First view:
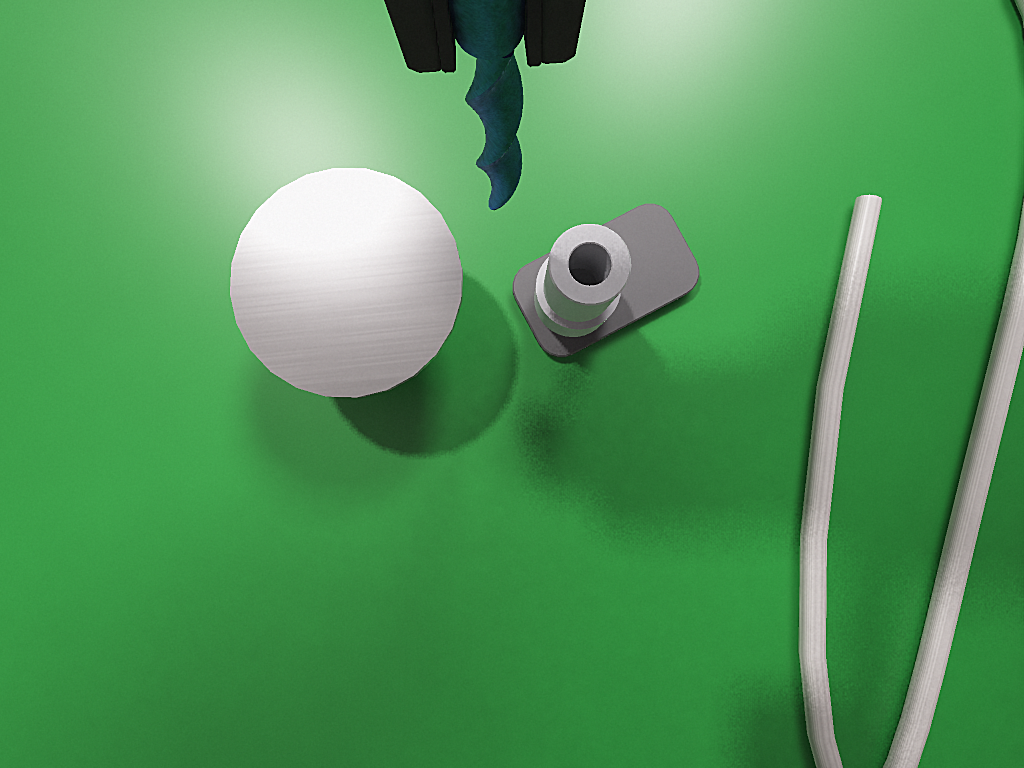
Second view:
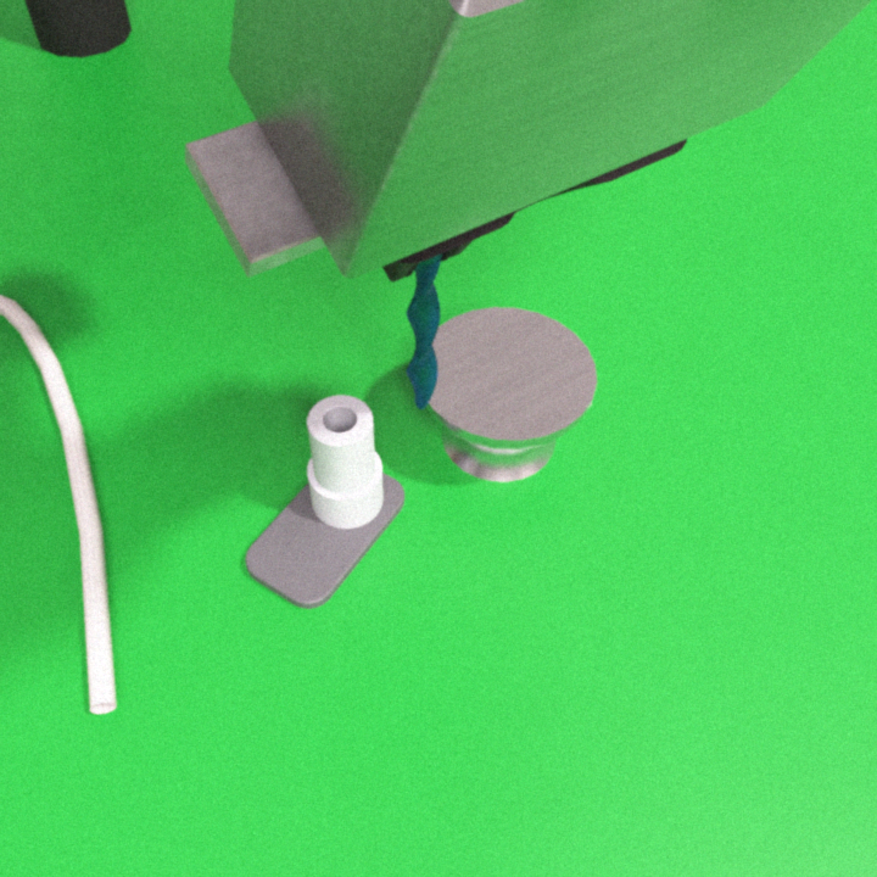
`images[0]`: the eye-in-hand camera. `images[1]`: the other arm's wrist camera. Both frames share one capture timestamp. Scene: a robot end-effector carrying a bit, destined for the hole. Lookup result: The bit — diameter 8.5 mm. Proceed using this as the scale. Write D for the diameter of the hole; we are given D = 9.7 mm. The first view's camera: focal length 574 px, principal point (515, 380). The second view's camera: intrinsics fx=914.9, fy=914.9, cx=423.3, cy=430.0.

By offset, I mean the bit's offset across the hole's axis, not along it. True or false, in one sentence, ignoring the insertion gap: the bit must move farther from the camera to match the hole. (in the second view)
True, it must move farther from the camera.
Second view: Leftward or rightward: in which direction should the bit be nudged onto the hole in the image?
Leftward
